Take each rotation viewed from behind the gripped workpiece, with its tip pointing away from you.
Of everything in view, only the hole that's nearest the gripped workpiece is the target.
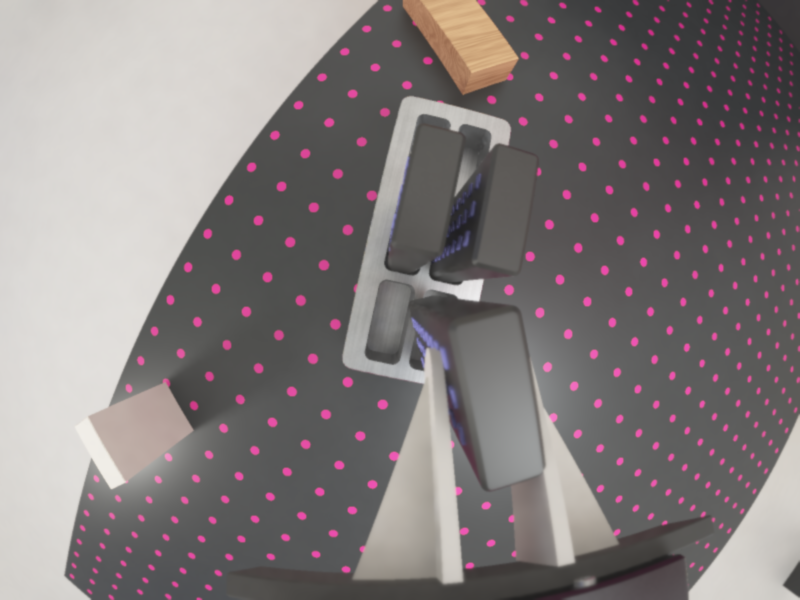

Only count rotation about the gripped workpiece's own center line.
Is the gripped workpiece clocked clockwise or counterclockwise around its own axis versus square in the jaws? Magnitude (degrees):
13° counterclockwise

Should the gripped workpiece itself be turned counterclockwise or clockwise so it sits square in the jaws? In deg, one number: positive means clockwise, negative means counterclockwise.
13
